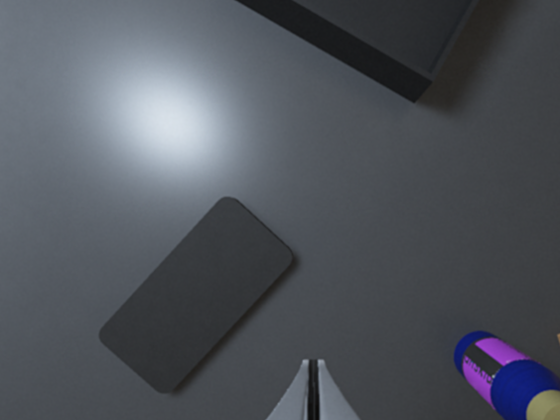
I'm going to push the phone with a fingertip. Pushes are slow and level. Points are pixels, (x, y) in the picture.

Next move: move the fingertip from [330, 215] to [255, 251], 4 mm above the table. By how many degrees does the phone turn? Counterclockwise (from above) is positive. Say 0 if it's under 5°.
0
